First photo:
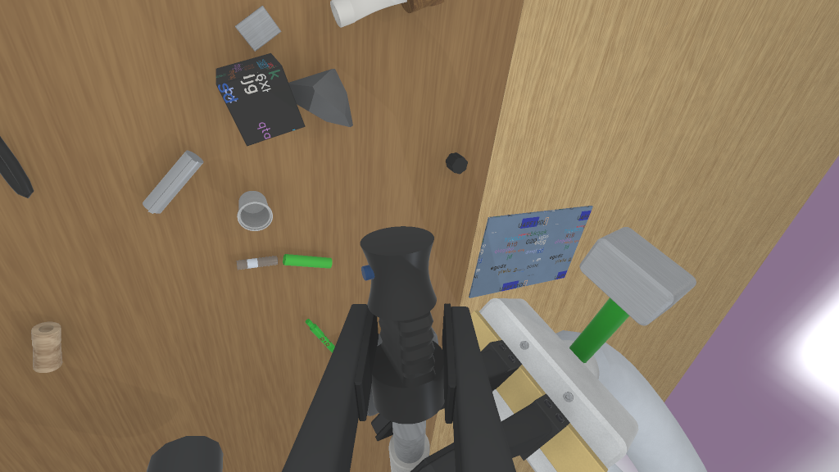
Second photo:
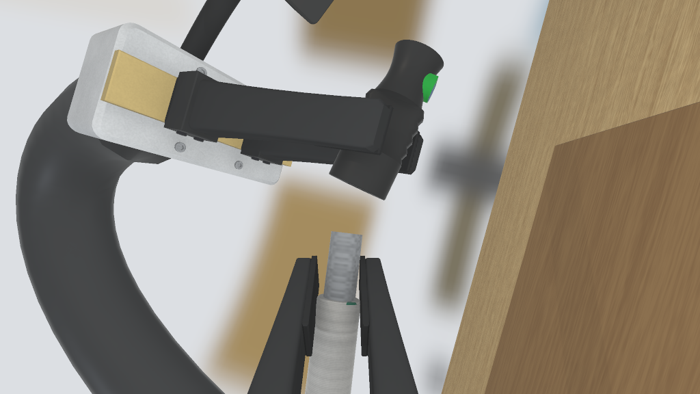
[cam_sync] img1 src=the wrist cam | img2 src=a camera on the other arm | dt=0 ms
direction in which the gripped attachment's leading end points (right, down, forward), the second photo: [-0.43, 0.90, 0.03]
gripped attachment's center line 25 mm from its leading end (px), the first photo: [404, 324]
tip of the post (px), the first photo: [409, 422]
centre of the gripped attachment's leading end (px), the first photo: [409, 394]
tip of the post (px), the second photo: [347, 233]
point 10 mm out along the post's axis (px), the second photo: [350, 204]

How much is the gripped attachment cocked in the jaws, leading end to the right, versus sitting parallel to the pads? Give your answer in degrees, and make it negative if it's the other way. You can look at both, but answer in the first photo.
+4

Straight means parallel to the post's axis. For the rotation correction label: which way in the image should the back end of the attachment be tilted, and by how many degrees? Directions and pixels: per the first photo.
Right, 3°

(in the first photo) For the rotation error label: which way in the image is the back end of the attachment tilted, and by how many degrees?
Left, 3°
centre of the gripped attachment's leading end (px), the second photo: [356, 187]
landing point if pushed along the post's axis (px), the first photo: [409, 416]
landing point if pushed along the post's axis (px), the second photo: [351, 233]
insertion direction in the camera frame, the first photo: [-0.01, 0.74, 0.68]

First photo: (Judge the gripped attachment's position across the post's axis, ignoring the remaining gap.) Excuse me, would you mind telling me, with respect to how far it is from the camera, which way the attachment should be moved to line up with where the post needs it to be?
Nearer the camera

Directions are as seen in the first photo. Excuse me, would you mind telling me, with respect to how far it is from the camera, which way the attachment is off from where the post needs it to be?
Too far from the camera
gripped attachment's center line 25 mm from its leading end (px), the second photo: [387, 122]
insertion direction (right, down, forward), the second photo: [-0.12, 0.99, -0.11]
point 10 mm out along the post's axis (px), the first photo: [409, 409]
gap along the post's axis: 0.016 m

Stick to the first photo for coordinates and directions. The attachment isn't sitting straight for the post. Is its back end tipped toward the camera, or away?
Away

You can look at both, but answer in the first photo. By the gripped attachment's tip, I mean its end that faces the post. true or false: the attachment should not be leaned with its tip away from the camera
false
